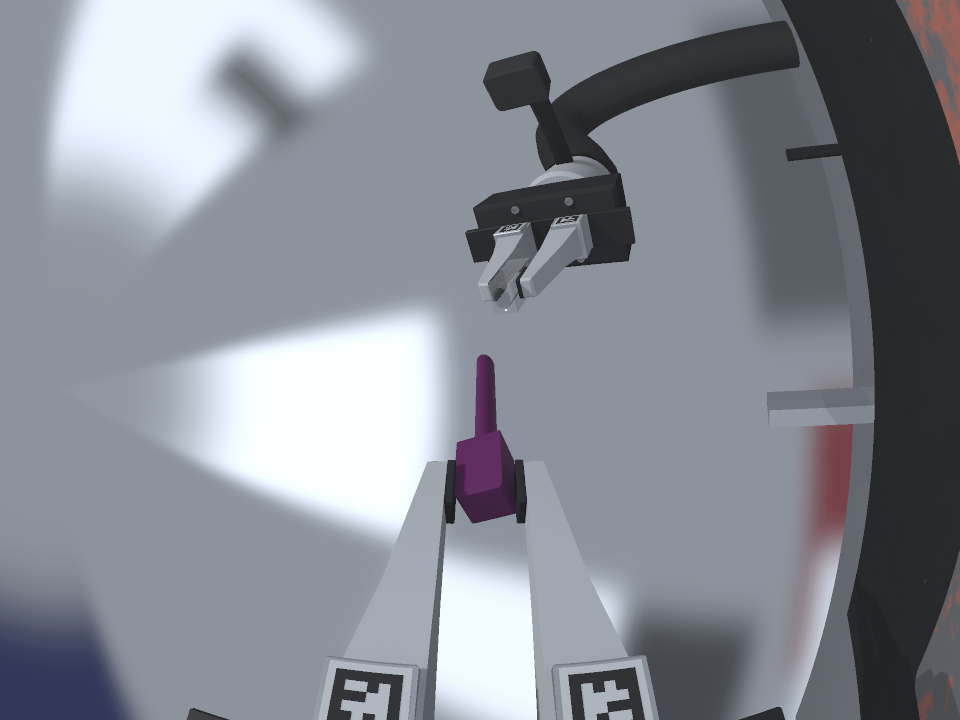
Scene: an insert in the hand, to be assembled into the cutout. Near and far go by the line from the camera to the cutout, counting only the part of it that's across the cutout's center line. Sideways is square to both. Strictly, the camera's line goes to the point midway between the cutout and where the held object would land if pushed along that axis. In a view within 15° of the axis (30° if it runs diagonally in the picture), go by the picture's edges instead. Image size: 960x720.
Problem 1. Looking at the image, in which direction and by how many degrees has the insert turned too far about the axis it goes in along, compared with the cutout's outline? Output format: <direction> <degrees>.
counterclockwise 5

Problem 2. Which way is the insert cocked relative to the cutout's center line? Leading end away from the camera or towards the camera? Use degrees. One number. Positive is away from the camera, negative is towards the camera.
15

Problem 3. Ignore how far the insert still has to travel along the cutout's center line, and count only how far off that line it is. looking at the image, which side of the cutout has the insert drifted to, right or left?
right

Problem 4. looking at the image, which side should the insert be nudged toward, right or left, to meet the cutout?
left

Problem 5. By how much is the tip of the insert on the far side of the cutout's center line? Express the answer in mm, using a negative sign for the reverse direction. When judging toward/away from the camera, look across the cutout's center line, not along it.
9.8

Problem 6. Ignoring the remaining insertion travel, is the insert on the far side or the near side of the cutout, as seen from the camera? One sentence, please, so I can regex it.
It is on the far side.

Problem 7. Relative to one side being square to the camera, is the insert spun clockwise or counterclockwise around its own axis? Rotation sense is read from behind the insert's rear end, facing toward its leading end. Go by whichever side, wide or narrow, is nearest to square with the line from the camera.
Counterclockwise

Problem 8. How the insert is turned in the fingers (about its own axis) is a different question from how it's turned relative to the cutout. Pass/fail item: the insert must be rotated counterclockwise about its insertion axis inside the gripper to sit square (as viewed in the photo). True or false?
False

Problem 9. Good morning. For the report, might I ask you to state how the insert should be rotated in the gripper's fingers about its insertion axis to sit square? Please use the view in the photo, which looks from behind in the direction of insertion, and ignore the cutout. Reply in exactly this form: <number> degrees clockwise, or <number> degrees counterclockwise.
20 degrees clockwise
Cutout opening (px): (502, 299)
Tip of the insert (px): (485, 364)
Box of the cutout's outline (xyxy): [493, 288, 510, 309]
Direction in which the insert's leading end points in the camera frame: [0.01, -0.50, 0.87]

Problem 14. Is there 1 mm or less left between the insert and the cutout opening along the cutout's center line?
No
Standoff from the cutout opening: 31.2 mm
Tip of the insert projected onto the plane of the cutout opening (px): (509, 326)
